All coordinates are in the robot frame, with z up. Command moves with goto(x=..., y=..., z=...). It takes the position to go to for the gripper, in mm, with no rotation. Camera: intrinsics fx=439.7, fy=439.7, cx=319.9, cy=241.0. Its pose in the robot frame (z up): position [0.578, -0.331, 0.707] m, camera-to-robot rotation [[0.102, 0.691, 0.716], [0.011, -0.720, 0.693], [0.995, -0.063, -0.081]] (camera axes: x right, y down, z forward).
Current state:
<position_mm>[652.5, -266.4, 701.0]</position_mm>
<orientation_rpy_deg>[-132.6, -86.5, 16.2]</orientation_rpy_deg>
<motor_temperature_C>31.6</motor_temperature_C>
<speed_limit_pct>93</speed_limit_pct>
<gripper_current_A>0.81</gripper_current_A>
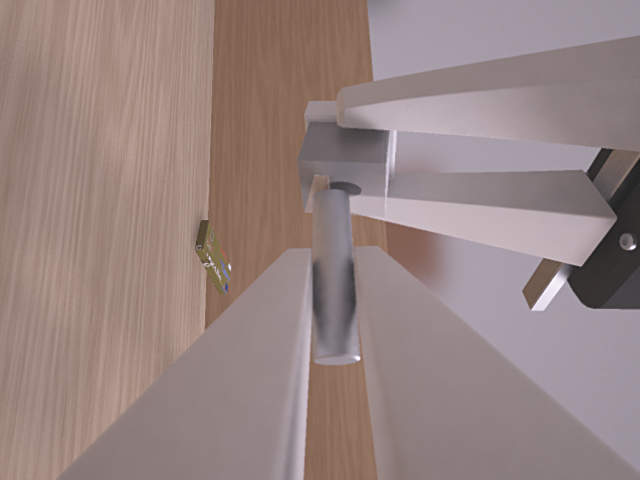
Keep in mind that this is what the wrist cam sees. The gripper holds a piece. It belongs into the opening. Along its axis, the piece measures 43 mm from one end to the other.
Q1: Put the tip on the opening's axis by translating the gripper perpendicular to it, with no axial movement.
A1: goto(x=651.4, y=-266.8, z=703.9)
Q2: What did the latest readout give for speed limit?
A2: 93%
